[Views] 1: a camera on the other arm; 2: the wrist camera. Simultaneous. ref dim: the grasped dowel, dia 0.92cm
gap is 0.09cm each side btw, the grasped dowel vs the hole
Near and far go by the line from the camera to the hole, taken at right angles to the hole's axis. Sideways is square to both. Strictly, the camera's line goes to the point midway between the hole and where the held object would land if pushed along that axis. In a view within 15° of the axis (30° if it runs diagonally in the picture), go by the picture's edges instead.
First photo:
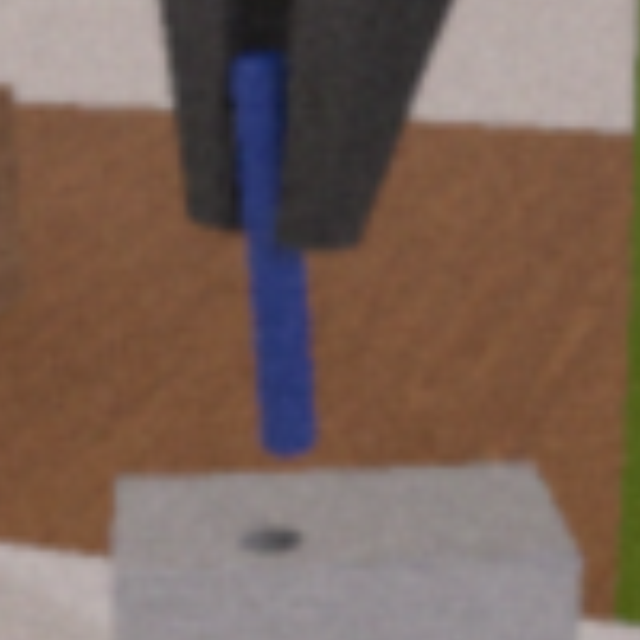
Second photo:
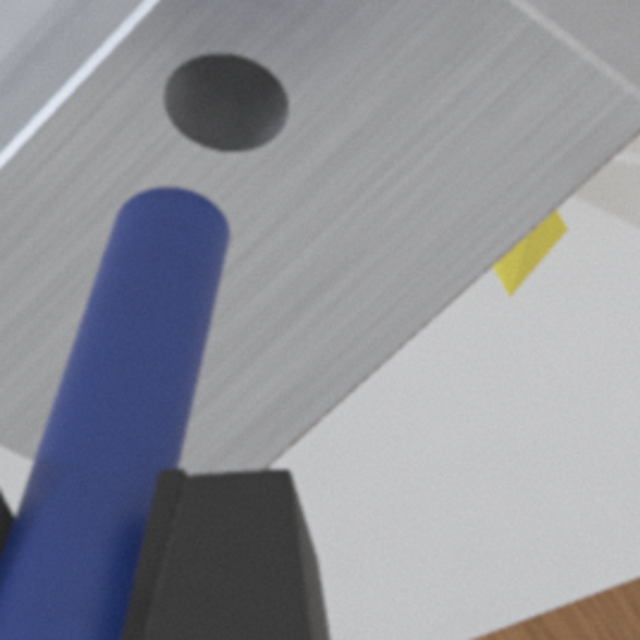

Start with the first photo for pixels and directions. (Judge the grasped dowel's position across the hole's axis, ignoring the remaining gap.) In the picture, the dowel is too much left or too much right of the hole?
Too much right
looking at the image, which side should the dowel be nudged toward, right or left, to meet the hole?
left
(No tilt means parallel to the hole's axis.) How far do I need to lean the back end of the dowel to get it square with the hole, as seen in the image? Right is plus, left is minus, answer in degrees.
2.9°
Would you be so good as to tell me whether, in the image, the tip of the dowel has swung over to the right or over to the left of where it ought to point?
It has swung 2.9° over to the right.
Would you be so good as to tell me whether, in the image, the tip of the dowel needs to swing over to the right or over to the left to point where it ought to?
It needs to swing 2.9° over to the left.
